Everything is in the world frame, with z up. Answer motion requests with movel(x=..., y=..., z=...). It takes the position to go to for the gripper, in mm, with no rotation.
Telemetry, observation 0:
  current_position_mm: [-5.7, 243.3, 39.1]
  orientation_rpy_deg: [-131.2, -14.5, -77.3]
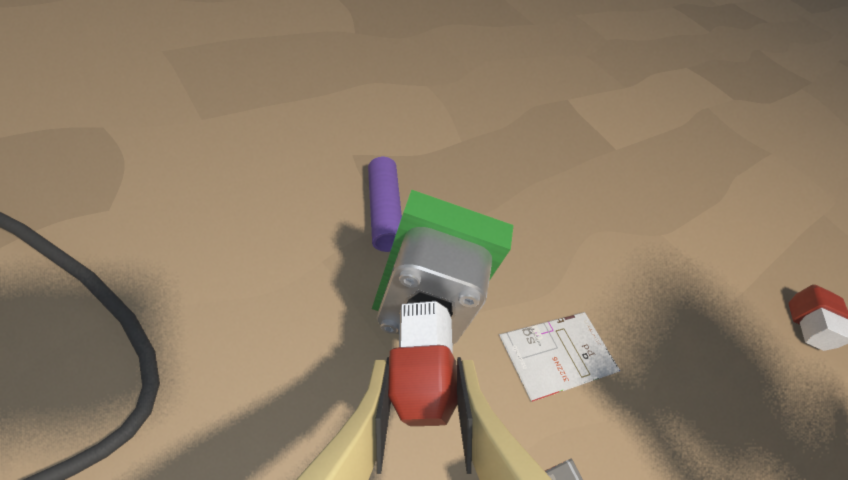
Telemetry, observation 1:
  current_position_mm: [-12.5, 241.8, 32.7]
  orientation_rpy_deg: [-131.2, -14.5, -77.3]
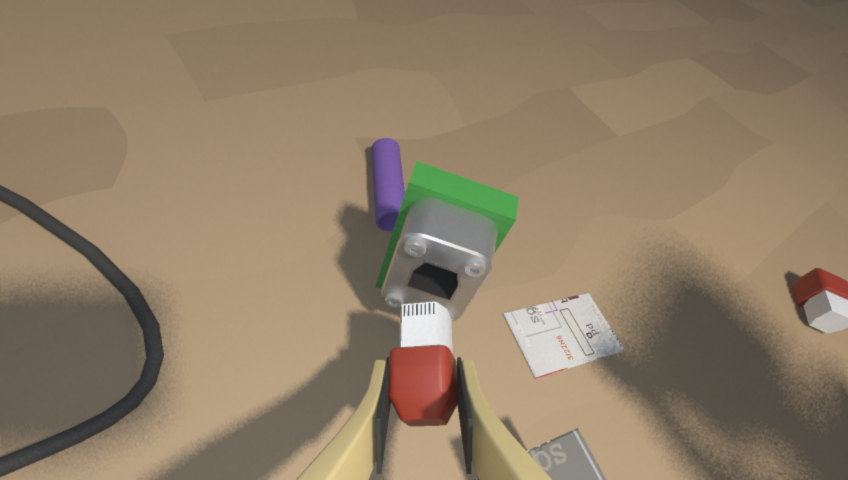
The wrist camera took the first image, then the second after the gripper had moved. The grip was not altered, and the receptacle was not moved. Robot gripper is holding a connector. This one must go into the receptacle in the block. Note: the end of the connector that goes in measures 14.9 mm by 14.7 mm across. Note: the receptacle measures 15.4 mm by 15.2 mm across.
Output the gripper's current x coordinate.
-12.5
